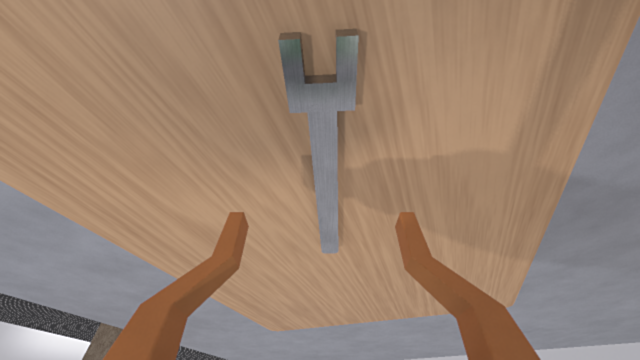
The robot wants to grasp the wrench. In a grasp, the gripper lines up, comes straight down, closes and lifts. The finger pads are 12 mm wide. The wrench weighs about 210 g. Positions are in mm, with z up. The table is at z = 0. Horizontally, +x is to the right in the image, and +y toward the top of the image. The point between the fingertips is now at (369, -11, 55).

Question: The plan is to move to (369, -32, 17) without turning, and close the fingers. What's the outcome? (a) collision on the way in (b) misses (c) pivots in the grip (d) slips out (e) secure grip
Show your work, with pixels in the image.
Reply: Open fingertips: (265, 188) and (377, 188)
Their height above the table: 17 mm
Way in: clear.
Between the pads: nothing. They close 8 mm short of it.
Answer: b
